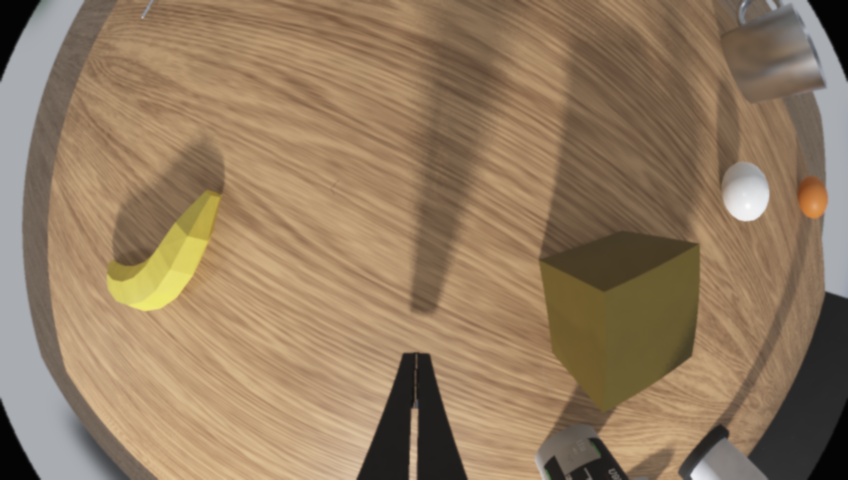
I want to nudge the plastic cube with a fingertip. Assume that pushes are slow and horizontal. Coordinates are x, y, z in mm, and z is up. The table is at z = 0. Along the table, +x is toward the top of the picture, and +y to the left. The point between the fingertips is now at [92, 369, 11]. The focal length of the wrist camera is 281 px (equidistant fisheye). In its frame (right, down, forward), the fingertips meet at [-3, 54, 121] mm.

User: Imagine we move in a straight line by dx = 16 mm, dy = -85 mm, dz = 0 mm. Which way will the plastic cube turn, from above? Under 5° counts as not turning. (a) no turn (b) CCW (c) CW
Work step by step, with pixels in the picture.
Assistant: The push goes from [416, 357] to [586, 316].
In the picture, it goes mostly right.
The center of mass is at [620, 309]. Projected to the push's height, it's at [601, 298].
The push's line passes below the center of mass.
Pushing right, below the center of mass, turns it counterclockwise.
Answer: b

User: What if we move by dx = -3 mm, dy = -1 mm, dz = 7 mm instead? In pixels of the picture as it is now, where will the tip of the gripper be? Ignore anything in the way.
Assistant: [419, 371]
